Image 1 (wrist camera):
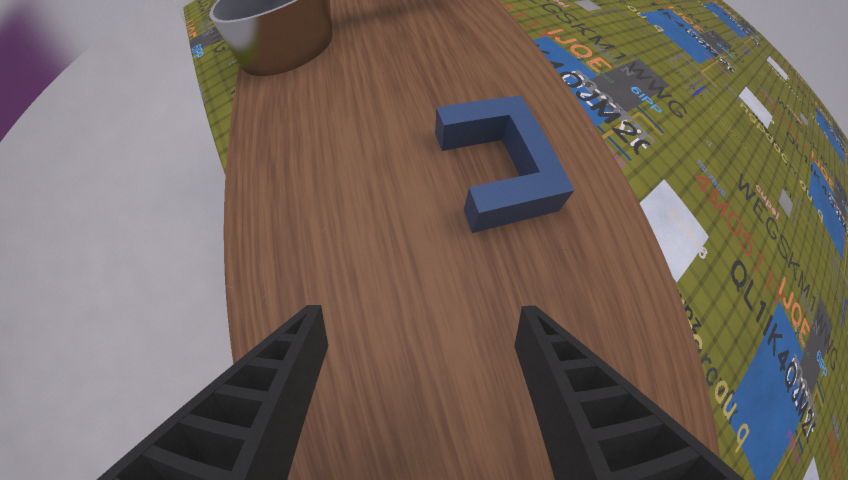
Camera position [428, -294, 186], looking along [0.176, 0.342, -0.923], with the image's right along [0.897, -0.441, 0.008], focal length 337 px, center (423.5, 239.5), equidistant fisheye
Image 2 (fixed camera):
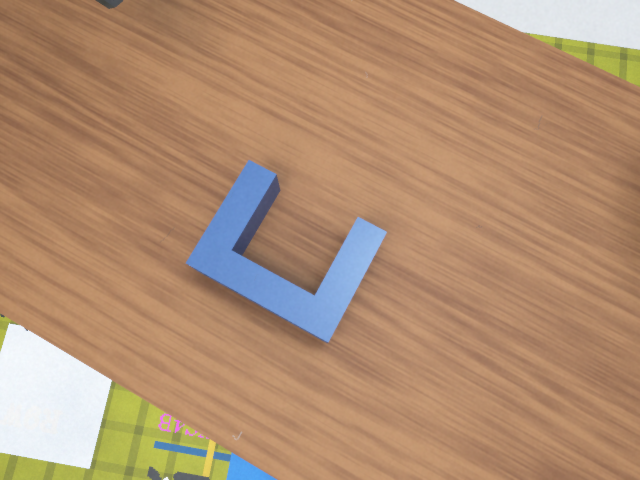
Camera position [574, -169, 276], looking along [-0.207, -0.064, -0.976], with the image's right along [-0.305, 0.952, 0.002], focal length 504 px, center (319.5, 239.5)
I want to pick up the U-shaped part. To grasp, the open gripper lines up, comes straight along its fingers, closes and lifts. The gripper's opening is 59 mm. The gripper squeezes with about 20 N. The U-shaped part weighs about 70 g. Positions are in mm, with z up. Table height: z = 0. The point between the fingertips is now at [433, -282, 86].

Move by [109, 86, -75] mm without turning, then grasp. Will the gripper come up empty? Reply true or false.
false
